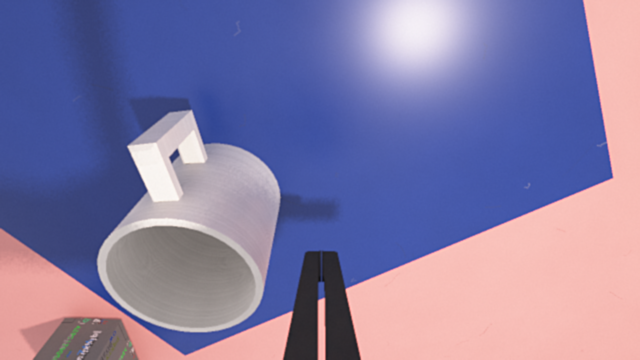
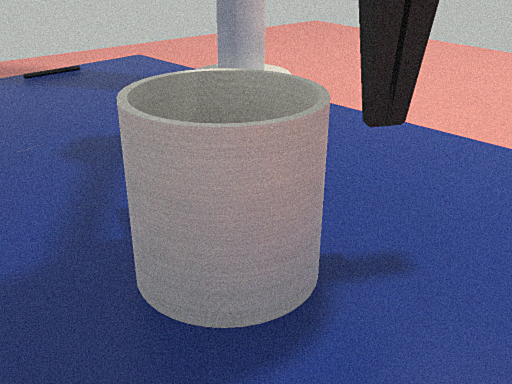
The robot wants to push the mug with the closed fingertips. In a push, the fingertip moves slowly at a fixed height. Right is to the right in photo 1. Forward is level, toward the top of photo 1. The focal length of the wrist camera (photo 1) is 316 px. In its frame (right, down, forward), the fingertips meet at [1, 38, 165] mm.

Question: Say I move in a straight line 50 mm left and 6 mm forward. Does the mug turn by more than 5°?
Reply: No.

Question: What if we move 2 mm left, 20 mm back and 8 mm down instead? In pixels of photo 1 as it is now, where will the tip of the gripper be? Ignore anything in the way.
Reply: [318, 269]

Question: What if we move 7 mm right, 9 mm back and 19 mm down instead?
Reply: [332, 242]

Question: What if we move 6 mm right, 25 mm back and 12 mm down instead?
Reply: [331, 270]

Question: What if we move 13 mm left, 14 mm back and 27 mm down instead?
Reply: [300, 240]

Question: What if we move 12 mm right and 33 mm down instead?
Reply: [340, 215]

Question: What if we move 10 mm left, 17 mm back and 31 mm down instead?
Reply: [305, 239]

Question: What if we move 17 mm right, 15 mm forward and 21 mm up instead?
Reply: [359, 261]

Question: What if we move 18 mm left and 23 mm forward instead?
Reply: [284, 218]
